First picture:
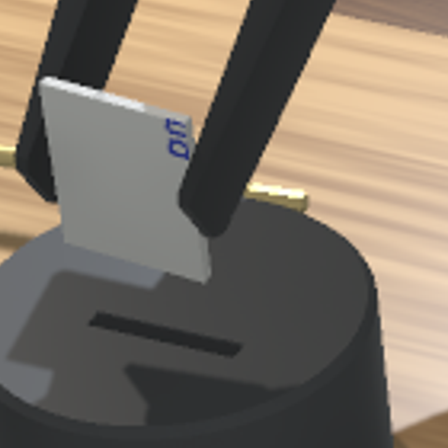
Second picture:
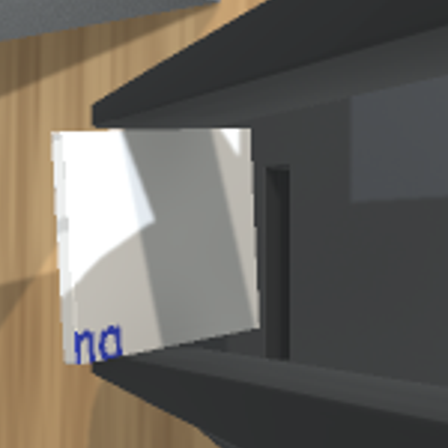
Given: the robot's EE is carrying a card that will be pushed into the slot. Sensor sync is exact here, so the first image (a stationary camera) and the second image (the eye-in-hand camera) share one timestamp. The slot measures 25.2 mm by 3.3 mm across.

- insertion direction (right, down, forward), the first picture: [0.02, 0.77, 0.64]
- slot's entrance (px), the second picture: (276, 264)
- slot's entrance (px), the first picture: (165, 334)
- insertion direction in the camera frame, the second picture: [0.66, 0.00, 0.75]
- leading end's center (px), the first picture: (137, 259)
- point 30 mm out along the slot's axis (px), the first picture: (140, 172)

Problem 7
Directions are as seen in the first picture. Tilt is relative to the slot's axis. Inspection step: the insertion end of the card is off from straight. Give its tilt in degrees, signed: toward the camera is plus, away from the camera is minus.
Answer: -8°

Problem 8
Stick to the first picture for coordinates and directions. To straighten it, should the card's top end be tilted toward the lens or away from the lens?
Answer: Away from the lens, 8 degrees.
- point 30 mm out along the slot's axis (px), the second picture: (146, 265)
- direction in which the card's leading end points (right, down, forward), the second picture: [0.74, -0.08, 0.67]

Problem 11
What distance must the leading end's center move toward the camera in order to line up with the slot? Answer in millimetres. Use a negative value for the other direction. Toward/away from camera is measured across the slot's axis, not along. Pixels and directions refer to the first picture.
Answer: +4.4

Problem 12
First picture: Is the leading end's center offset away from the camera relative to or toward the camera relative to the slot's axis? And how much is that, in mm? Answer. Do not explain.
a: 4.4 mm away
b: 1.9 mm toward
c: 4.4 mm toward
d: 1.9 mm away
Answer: a
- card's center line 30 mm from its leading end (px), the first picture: (116, 109)
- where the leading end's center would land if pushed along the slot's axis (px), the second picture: (293, 229)
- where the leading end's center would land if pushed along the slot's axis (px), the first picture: (147, 320)
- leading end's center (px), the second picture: (248, 228)
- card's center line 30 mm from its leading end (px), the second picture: (77, 247)
